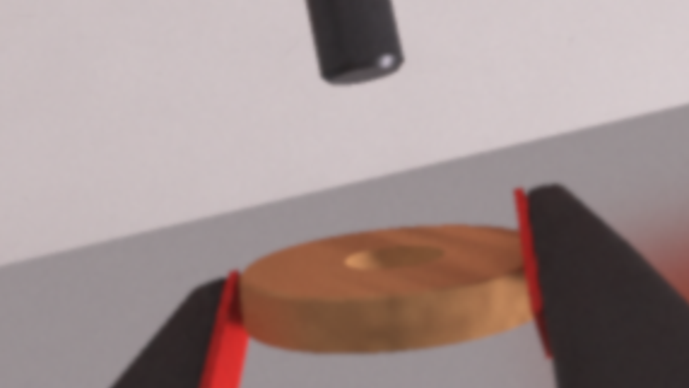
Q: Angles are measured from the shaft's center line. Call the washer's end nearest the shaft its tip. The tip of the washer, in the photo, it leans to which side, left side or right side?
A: right
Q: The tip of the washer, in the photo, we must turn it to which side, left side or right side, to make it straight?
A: left
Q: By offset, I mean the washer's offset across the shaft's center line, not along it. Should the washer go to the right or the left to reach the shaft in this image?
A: The right
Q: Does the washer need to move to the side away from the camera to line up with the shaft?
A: Yes
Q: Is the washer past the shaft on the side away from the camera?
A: No
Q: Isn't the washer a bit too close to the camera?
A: Yes
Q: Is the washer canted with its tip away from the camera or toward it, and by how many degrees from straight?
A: Tip toward the camera, 16°
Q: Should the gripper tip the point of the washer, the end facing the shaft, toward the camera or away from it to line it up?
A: Away from it
